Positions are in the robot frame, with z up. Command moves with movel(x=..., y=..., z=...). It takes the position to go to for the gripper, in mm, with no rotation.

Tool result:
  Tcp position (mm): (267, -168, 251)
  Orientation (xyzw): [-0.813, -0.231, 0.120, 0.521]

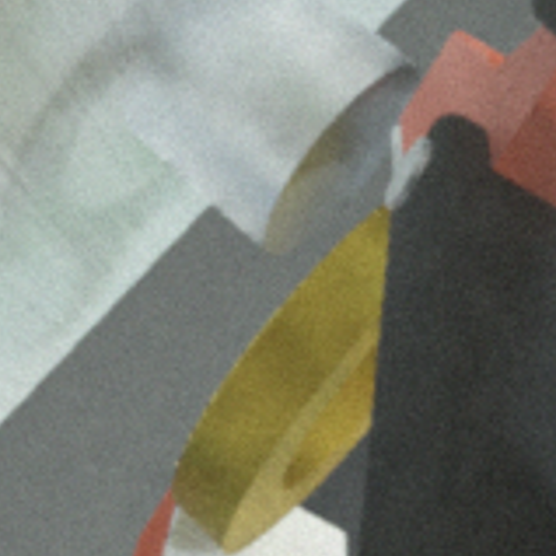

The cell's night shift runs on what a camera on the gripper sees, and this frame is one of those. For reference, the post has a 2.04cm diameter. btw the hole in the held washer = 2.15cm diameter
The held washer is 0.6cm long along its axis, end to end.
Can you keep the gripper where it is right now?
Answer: movel(x=267, y=-168, z=251)
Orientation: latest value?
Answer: [-0.813, -0.231, 0.120, 0.521]
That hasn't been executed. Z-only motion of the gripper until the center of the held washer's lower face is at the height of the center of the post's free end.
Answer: movel(x=267, y=-168, z=244)
